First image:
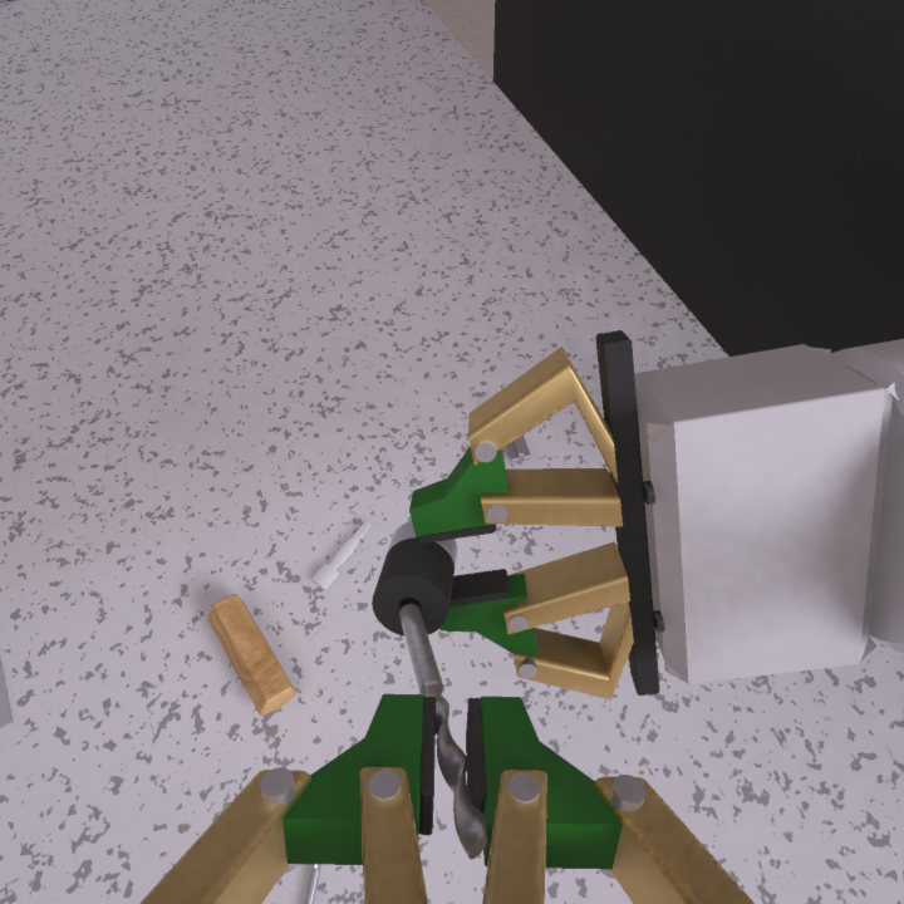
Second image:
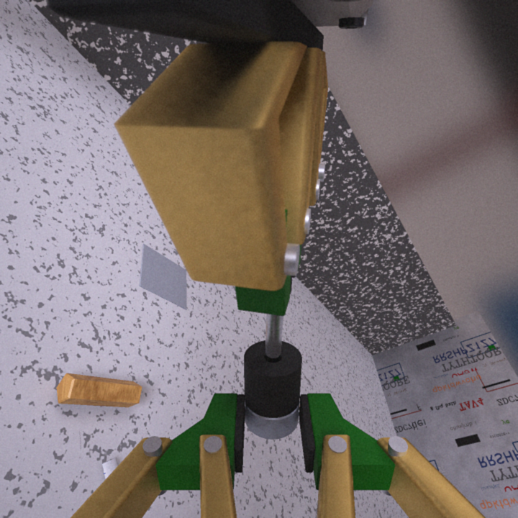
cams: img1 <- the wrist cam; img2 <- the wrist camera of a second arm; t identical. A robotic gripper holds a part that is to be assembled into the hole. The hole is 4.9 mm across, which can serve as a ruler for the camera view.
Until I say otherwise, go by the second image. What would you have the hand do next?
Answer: Swing the part's rear end 19° away from the camera, pivoting on its leading end. Then guide it straight in.

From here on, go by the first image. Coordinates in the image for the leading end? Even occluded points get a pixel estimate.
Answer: (409, 611)

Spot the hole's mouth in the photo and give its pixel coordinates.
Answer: (410, 607)

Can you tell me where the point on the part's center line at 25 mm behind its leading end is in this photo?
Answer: (432, 692)

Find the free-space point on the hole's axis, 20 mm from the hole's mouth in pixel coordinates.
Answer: (394, 674)

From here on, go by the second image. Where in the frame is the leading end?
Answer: (273, 352)

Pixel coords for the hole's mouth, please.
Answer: (272, 356)

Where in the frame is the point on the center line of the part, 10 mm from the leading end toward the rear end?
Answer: (274, 331)

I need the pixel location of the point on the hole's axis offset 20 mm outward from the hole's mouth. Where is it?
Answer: (274, 296)

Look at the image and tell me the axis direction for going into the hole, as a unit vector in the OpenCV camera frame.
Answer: [0.00, 0.93, 0.38]

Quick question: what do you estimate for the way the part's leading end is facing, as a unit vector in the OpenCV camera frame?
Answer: [0.00, 0.75, 0.66]

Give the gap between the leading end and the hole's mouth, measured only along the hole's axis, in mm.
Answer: 1.6 mm

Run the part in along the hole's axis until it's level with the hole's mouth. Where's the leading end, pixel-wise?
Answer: (273, 357)

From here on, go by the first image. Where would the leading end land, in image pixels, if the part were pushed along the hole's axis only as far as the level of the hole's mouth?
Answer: (410, 607)
